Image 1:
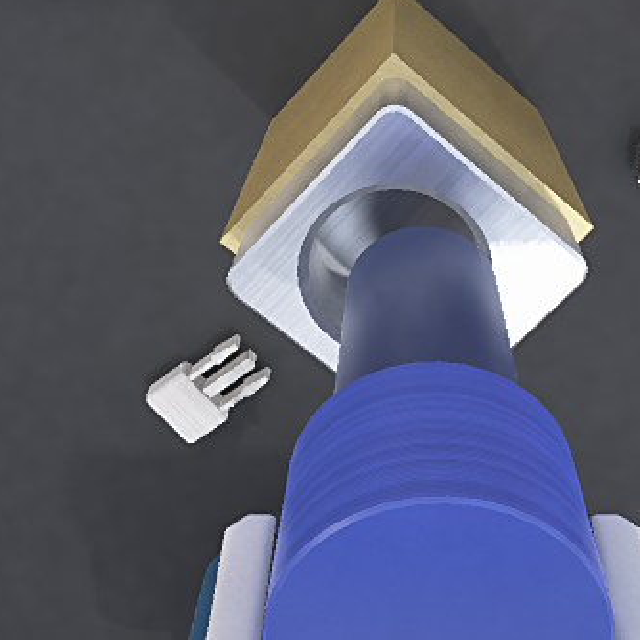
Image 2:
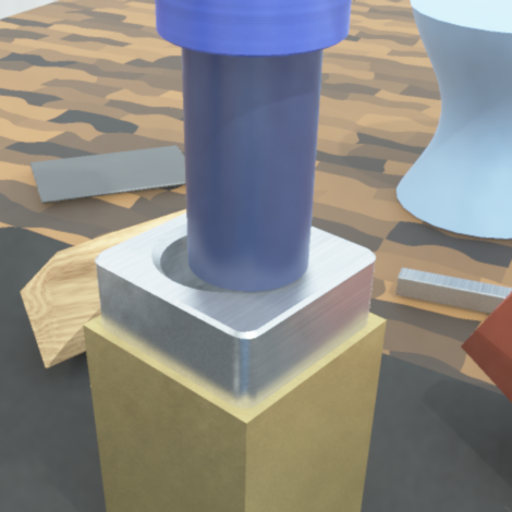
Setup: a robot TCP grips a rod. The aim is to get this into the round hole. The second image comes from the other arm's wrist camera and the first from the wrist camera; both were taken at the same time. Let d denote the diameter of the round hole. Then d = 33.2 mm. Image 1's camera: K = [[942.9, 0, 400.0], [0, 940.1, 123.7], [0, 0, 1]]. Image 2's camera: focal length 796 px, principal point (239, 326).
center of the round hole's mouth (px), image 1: (395, 274)
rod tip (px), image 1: (422, 295)
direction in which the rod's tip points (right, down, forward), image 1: [0.00, -0.31, 0.95]
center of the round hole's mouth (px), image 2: (227, 252)
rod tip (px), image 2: (248, 259)
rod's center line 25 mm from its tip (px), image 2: (250, 161)
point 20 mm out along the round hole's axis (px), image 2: (227, 176)
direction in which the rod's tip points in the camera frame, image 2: [-0.01, 0.82, 0.57]
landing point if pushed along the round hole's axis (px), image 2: (248, 261)
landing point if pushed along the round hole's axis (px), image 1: (422, 294)
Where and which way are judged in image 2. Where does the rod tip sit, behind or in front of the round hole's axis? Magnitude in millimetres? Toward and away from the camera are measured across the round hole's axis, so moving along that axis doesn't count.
4 mm in front
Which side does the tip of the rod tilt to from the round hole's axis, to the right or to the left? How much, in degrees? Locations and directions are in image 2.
0°
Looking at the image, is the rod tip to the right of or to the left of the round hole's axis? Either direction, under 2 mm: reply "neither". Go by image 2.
right
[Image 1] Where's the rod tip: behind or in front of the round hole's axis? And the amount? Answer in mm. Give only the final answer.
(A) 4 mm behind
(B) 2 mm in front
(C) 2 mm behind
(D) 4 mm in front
A
